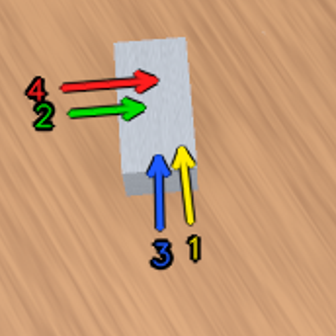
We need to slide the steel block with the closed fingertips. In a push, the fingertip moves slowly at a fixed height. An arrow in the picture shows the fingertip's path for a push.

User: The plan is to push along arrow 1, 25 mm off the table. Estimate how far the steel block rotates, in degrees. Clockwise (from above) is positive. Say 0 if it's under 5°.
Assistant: -14
